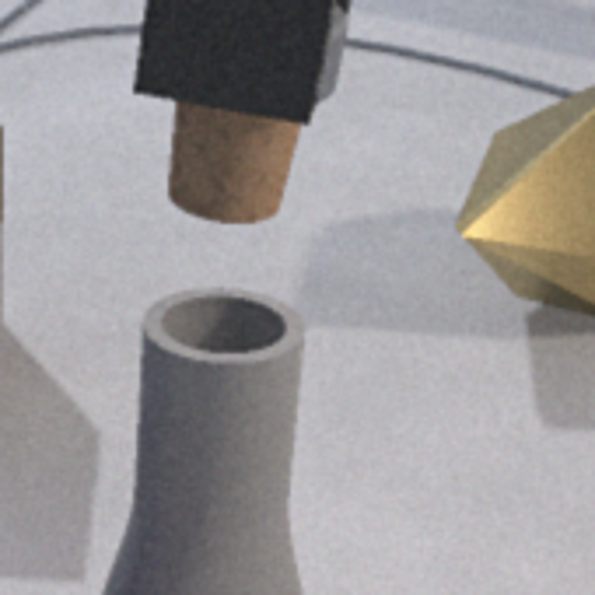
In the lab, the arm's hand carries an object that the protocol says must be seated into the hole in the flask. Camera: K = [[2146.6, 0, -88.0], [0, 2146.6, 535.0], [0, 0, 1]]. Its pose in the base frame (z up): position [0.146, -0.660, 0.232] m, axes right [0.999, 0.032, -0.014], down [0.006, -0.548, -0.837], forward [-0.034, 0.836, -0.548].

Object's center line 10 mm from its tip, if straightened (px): [228, 133]
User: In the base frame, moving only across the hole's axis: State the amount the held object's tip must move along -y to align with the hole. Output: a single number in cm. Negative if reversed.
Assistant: -0.3
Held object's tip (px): [223, 199]
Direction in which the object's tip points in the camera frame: [-0.08, 0.82, 0.56]
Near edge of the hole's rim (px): [221, 353]
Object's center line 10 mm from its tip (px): [234, 133]
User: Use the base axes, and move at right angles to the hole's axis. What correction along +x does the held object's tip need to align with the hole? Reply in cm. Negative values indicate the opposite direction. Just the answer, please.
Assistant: 0.2
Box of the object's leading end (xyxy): [167, 174, 279, 224]
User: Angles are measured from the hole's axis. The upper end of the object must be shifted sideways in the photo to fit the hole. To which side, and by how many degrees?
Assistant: Left, 5°
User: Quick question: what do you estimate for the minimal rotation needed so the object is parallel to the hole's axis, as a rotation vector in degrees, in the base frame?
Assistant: [-1, -5, 0]
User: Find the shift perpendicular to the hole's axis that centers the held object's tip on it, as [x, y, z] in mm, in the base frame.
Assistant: [1.8, 3.5, 0.0]
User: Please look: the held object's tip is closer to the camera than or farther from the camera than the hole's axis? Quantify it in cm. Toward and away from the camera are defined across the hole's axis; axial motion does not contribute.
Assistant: 0.4 cm closer
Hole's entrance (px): [223, 324]
